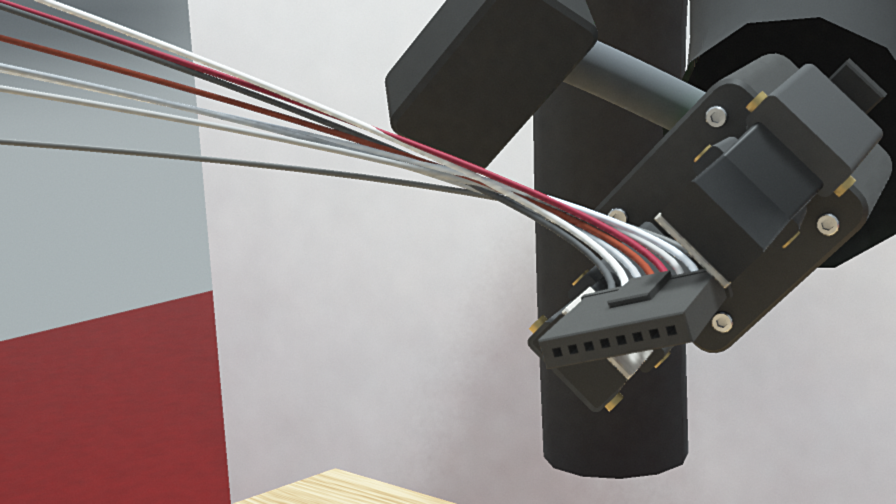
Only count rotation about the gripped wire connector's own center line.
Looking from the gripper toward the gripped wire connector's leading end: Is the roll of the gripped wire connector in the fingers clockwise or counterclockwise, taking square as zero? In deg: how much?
30.7° counterclockwise
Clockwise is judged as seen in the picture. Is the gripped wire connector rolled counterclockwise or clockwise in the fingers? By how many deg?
30.7° clockwise
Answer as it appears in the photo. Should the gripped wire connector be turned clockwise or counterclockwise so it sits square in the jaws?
Counterclockwise
